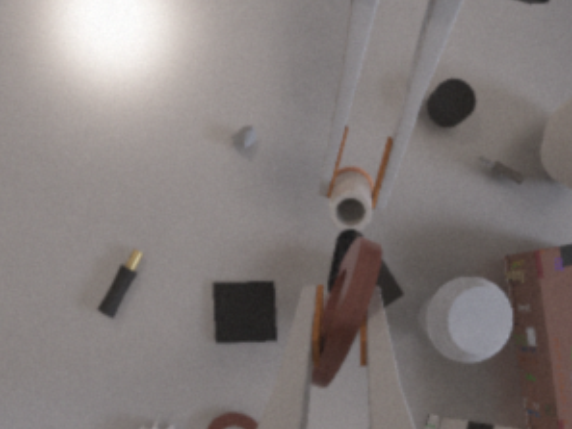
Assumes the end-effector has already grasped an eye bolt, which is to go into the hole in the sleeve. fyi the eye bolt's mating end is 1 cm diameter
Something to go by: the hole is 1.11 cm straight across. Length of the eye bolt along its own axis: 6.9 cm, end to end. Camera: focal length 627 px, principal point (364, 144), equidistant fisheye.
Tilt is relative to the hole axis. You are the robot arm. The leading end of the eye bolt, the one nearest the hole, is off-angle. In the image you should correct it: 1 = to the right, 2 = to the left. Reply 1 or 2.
2
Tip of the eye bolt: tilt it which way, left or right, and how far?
3° to the left
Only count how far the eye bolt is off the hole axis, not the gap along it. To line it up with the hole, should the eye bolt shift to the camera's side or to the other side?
the camera's side
